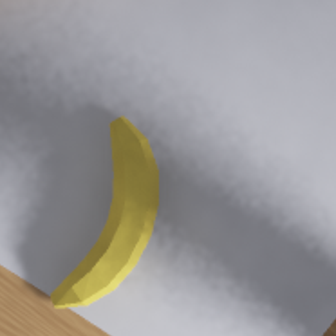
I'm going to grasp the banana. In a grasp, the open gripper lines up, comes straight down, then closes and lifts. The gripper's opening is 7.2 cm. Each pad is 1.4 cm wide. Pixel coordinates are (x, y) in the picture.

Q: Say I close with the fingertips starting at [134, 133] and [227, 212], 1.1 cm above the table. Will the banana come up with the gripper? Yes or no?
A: No
